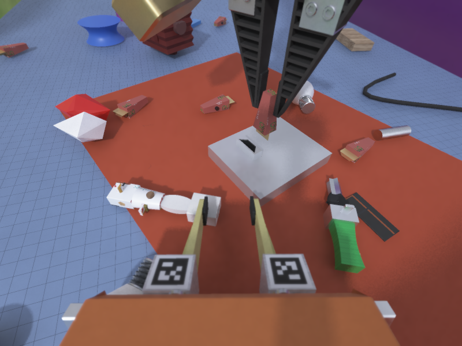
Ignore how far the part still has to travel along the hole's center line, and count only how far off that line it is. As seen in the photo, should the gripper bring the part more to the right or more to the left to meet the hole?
It should bring it more to the left.

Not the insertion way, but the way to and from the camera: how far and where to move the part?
3.0 mm closer to the camera
